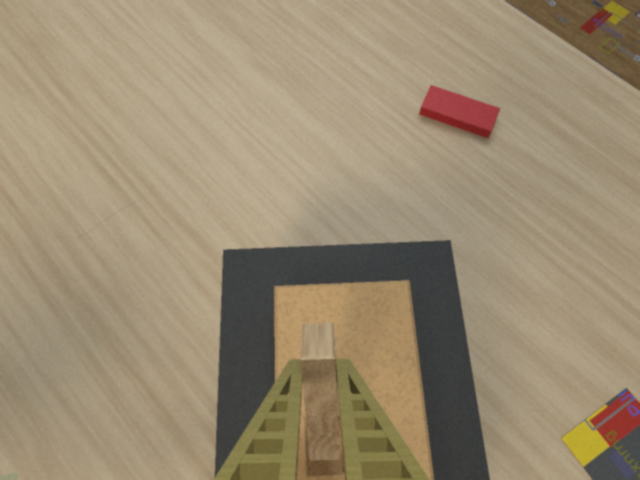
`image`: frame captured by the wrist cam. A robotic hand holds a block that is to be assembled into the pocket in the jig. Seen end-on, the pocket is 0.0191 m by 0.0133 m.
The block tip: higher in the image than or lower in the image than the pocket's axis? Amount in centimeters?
0.1 cm higher

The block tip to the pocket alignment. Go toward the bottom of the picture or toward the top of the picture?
Down

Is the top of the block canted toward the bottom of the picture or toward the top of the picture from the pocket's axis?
Up

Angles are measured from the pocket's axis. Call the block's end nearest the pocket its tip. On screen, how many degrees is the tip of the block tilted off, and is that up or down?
34°, down

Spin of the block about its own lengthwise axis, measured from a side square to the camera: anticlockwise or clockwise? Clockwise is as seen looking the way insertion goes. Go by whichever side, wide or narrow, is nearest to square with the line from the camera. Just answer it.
Clockwise

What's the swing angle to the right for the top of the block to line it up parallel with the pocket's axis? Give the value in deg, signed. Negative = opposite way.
3

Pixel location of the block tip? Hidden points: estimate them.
[324, 441]

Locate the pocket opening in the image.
[324, 445]

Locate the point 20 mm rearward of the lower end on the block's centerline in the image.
[322, 403]

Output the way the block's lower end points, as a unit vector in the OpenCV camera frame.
[0.05, 0.85, 0.52]

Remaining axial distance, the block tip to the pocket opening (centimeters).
Hard to tell when looking along the axis: roughly 0 to 1.4 cm. A side view would help.

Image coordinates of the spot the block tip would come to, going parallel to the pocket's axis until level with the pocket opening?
[324, 442]

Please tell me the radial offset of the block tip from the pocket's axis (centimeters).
0.1
